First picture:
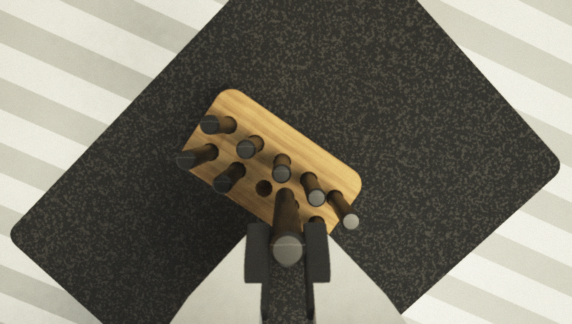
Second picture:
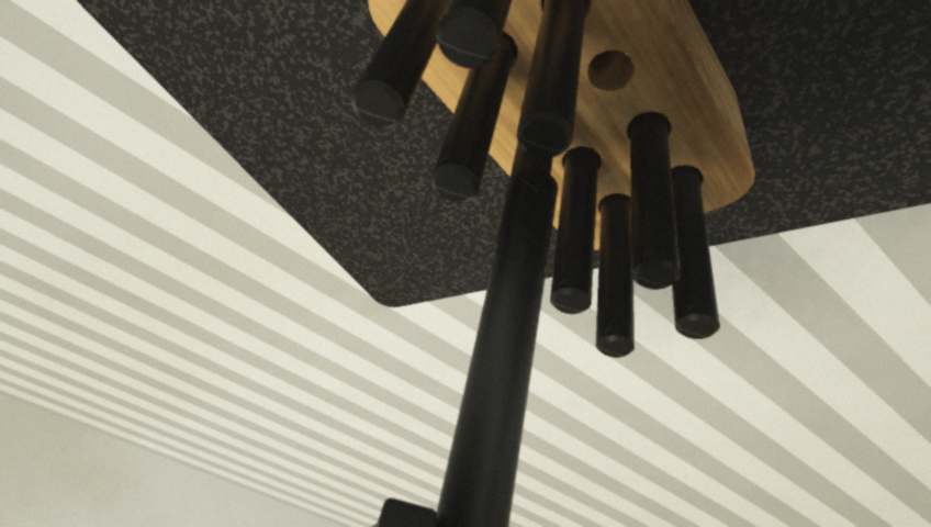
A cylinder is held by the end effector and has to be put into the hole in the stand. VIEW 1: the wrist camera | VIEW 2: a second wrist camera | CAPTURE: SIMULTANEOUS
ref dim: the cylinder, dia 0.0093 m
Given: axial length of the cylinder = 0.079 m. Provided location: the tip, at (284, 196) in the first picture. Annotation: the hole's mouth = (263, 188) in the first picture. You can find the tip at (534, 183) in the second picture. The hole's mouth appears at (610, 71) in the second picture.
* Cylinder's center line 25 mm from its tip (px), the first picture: (285, 206)
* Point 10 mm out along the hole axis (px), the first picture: (262, 191)
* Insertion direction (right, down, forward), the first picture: [0.00, -0.11, 0.99]
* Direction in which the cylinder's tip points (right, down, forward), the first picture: [-0.01, -0.07, 1.00]
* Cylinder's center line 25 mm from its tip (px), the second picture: (515, 285)
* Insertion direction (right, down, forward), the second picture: [0.19, -0.75, 0.63]
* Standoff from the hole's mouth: 43 mm
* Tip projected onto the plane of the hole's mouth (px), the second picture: (553, 69)
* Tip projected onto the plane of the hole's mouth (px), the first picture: (284, 181)
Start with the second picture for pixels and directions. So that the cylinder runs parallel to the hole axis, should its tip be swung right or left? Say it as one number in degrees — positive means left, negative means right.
1
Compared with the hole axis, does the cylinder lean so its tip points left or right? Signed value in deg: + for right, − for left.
1
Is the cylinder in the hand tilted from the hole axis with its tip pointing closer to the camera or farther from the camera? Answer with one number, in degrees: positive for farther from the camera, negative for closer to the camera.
-2
